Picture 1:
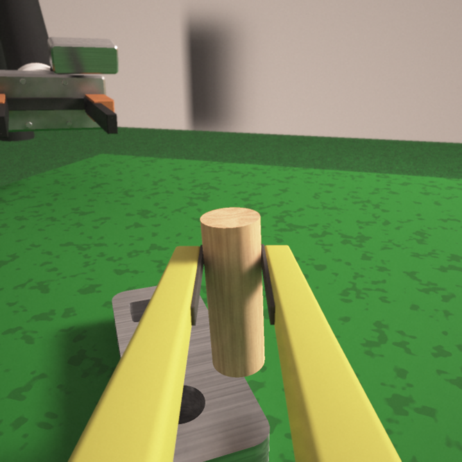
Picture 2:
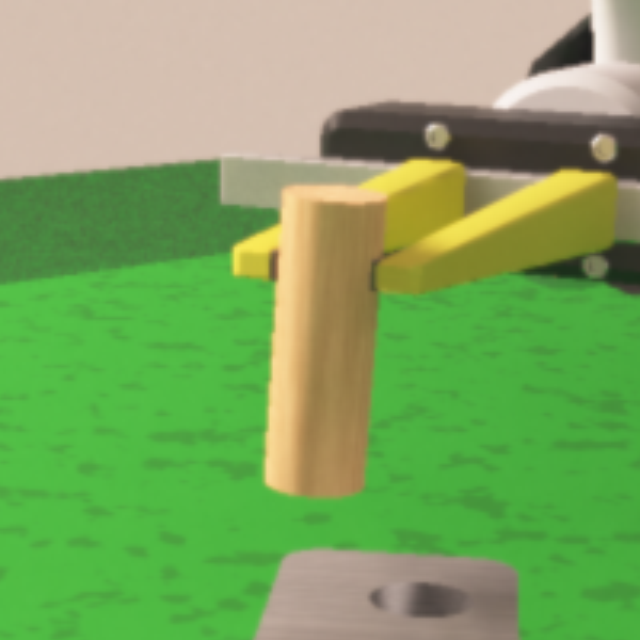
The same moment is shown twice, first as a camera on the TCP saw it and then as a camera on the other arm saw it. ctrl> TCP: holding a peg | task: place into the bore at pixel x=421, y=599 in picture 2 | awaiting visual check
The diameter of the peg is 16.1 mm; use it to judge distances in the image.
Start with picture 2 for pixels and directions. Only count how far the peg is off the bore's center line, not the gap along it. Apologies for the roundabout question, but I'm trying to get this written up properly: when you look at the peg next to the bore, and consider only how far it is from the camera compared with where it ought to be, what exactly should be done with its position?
Move it closer to the camera
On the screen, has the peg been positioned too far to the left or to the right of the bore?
It has been positioned too far to the left.
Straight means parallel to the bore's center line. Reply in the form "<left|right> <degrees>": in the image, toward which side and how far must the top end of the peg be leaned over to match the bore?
left 2
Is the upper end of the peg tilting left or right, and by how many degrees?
Right, 2 degrees
